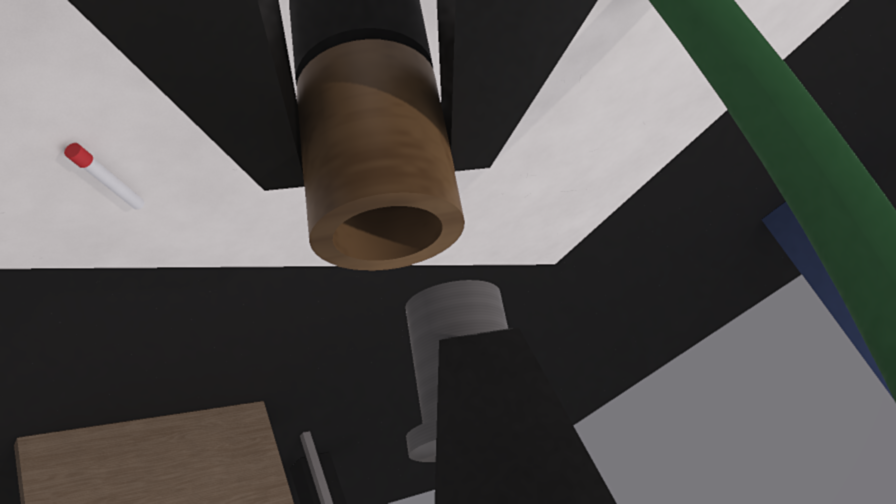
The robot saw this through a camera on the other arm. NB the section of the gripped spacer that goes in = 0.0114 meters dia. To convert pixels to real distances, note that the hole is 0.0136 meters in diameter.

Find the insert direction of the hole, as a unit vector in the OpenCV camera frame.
[-0.17, -0.88, 0.45]
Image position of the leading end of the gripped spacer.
(453, 301)
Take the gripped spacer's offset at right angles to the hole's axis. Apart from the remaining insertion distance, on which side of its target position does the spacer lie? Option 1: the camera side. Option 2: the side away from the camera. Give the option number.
2
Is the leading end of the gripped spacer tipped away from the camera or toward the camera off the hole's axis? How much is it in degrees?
0°
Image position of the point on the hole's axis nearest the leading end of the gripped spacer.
(398, 307)
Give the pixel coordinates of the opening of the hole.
(388, 235)
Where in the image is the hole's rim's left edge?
(333, 243)
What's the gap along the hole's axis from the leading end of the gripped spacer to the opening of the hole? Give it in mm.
10 mm
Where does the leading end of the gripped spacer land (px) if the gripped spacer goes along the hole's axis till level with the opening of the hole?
(440, 230)
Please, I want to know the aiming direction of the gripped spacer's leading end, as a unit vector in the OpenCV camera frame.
[-0.17, -0.88, 0.45]
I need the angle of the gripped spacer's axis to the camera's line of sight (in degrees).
68
